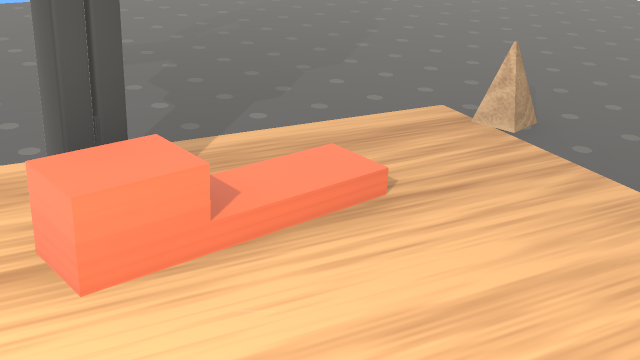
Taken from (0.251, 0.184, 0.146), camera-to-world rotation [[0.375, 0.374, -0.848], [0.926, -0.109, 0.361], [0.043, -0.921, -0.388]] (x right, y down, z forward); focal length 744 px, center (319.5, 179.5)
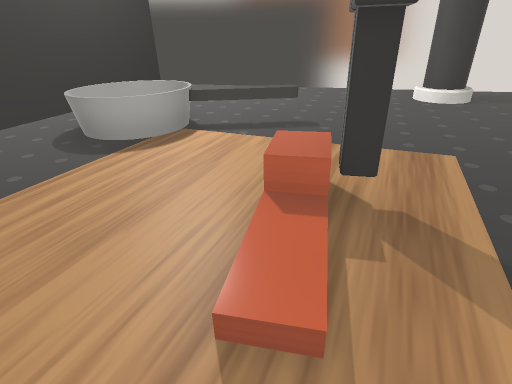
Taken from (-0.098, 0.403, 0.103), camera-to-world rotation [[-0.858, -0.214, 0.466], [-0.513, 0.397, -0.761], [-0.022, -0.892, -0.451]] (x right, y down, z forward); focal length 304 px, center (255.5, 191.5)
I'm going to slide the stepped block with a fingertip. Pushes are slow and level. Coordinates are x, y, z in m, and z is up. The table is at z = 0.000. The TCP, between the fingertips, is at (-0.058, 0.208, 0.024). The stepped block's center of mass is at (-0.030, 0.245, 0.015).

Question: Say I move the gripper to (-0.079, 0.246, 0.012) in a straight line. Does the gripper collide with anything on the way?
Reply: No.
